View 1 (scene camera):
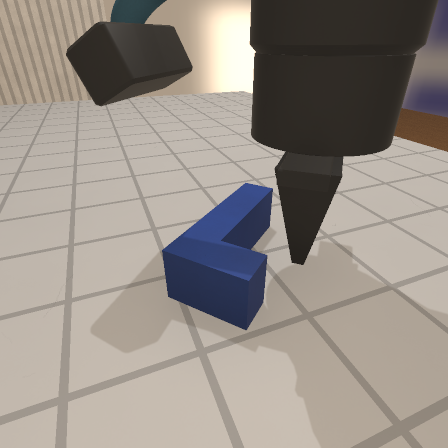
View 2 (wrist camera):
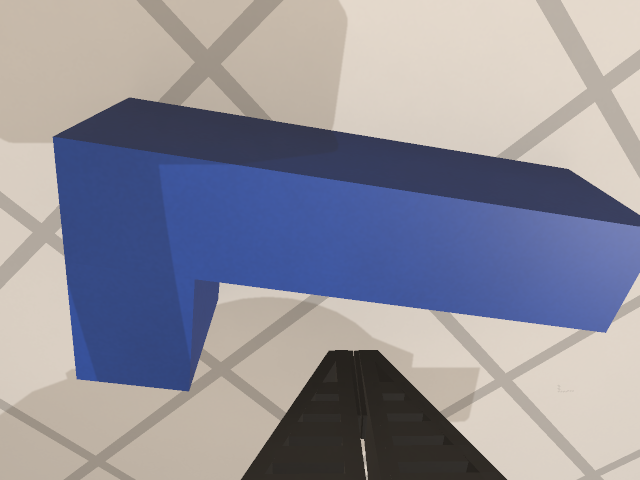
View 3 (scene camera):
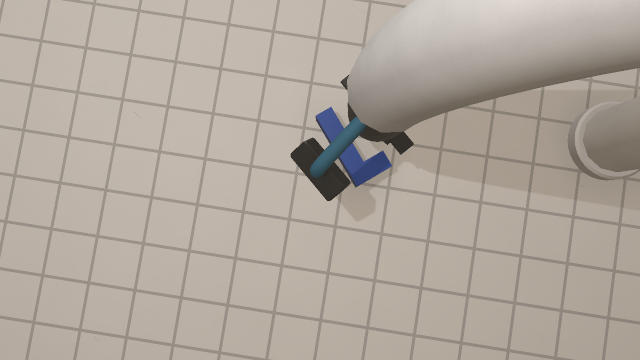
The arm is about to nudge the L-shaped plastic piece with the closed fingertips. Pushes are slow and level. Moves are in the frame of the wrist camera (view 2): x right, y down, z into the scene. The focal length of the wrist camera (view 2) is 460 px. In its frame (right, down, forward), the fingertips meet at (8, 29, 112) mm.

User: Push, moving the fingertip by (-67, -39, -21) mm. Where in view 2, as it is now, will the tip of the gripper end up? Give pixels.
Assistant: (21, 190)

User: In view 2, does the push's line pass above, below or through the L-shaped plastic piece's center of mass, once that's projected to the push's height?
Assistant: Below it

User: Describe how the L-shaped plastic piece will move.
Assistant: It slides, and turns clockwise by about 50° (seen from above).
